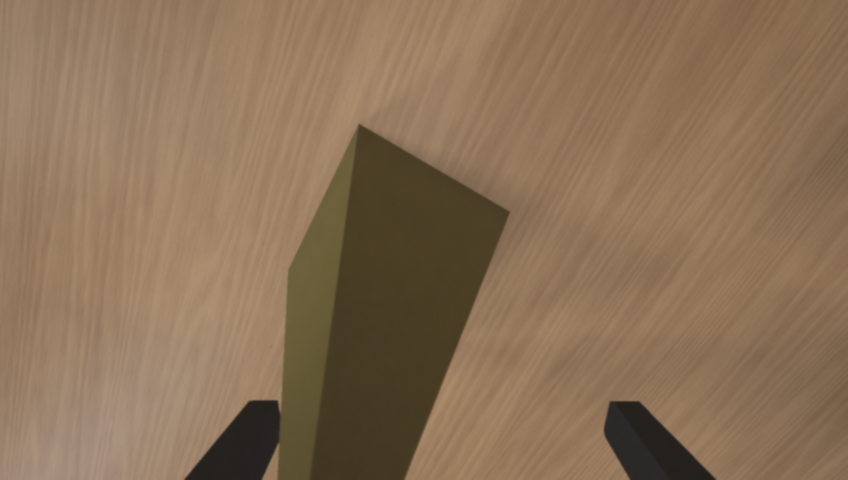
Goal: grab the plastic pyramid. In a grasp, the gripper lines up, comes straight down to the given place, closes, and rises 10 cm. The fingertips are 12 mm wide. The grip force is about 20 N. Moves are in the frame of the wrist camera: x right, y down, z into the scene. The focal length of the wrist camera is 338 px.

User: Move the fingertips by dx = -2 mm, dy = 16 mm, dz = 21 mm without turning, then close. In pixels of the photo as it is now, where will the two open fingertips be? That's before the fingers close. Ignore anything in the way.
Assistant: (301, 431) and (564, 432)

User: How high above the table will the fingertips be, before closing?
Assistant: 24 mm

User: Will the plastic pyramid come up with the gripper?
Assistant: No.
